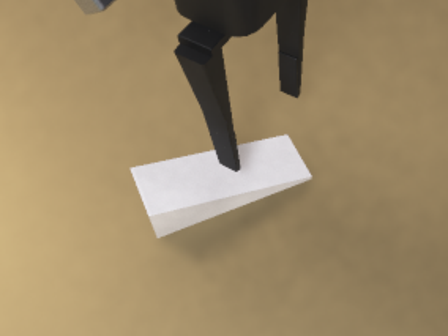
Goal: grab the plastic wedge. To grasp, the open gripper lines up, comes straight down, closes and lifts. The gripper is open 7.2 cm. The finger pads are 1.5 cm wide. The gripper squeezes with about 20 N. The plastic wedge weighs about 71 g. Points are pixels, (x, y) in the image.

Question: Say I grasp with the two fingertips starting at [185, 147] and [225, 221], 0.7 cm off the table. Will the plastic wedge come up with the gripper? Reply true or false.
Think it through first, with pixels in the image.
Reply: Way in: clear.
The fingers overlap it by 1.4 cm from their tips.
Width at the pads: 4.2 cm
Once gripped, the pads press on it head-on.
Weight: about 71 g
Center of mass: [203, 185], 0.2 cm horizontally from the middle of where it's gripped
The pads can hold that.
Answer: true
